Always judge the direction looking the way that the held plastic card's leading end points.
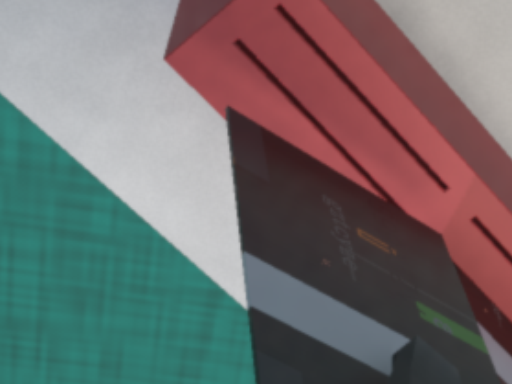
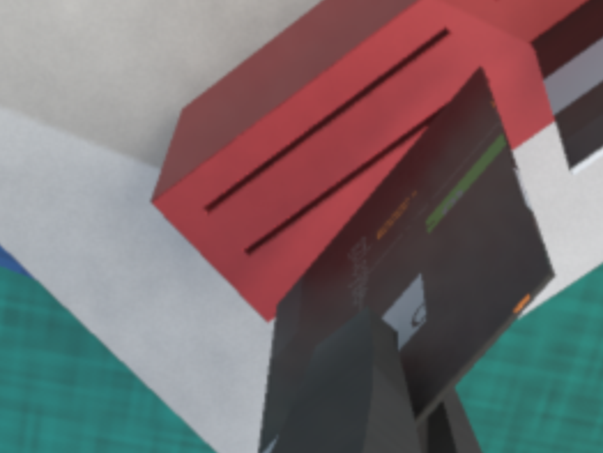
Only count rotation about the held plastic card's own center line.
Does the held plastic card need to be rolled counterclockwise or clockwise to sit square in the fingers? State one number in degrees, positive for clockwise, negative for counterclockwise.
7
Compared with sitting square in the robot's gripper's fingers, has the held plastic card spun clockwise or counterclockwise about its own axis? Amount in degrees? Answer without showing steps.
7 degrees counterclockwise
